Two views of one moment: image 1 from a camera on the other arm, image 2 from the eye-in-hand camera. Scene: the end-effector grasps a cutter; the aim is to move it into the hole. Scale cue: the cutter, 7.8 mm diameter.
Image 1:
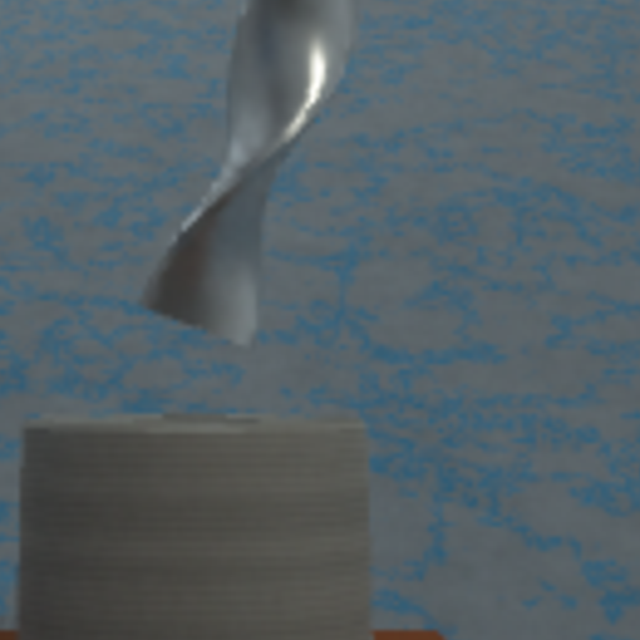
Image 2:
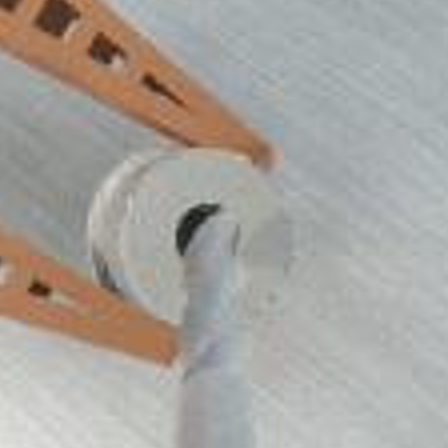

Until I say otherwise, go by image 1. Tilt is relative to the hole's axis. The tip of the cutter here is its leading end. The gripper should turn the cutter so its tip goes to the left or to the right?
So the tip goes to the right.

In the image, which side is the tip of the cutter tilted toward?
Left

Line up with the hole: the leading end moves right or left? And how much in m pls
0.000 m

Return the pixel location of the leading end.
x=194, y=327

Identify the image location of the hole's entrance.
x=194, y=419

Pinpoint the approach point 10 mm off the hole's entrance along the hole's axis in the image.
x=194, y=254

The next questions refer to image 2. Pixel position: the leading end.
x=215, y=238

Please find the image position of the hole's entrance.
x=208, y=238

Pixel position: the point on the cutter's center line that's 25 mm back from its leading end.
x=215, y=314

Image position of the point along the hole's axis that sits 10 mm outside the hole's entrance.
x=222, y=239

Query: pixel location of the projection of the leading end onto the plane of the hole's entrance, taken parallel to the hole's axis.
x=208, y=238

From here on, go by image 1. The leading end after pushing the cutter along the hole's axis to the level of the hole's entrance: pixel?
x=194, y=418

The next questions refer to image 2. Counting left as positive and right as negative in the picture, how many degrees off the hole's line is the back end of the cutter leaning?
10°

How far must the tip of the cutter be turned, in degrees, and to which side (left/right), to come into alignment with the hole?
10 degrees, left

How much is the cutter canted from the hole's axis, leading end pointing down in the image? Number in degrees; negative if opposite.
-17

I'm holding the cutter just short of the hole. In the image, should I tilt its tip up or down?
Down
